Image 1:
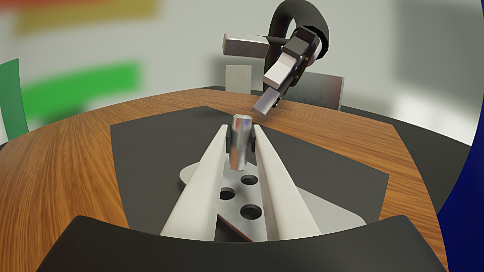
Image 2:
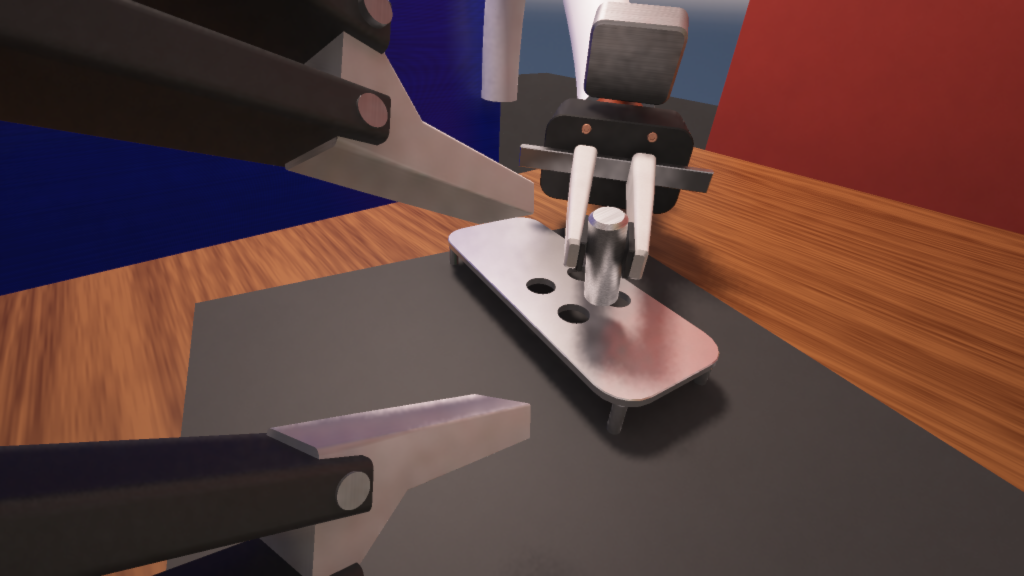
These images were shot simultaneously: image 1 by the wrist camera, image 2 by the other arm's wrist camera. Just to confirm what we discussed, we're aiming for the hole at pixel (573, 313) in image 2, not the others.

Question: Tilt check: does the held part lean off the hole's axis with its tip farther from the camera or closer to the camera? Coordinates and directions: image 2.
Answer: Farther
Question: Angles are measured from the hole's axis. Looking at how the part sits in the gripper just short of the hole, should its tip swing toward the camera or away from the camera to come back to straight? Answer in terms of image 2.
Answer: Its tip should swing 11° toward the camera.
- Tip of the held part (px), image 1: [237, 168]
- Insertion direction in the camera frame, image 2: [-0.05, 0.83, 0.55]
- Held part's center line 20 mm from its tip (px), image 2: [604, 257]
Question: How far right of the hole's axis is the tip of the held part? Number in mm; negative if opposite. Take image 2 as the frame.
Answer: 9.5
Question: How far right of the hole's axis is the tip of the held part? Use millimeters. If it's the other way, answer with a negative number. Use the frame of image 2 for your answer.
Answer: 9.5
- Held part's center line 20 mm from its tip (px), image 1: [239, 142]
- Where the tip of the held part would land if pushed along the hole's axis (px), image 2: [596, 316]
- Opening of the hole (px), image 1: [249, 179]
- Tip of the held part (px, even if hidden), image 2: [600, 296]
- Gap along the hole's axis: 10.1 mm
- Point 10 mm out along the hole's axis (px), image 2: [576, 293]
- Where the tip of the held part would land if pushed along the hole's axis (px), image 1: [236, 179]
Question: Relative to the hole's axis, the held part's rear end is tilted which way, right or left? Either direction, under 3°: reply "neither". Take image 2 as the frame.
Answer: Left
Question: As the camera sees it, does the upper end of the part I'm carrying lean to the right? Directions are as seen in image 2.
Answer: No
